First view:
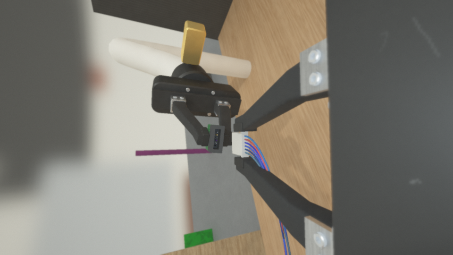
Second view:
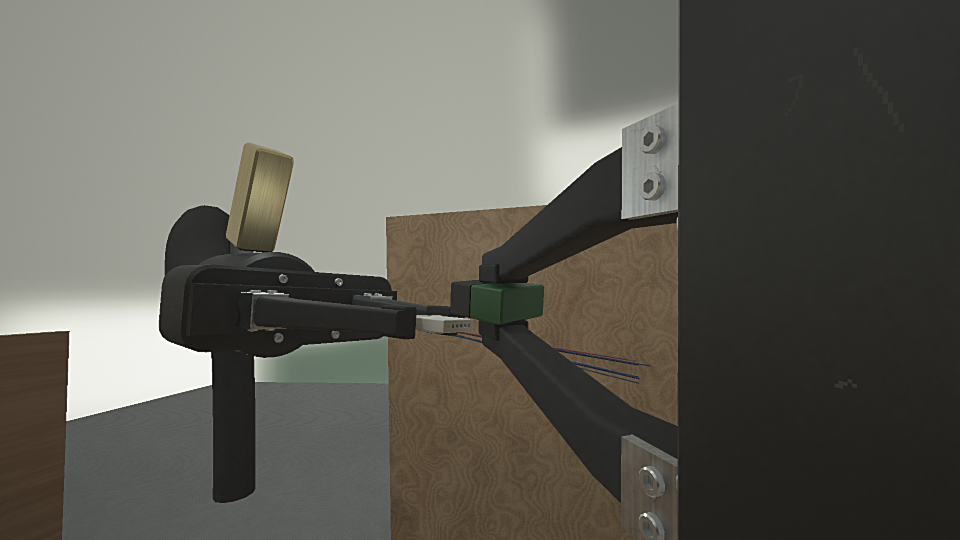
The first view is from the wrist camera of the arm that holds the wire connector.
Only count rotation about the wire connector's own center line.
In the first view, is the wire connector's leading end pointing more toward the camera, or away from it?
away
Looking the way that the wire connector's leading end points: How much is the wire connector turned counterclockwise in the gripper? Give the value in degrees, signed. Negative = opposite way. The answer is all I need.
0
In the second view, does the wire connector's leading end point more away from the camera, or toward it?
toward
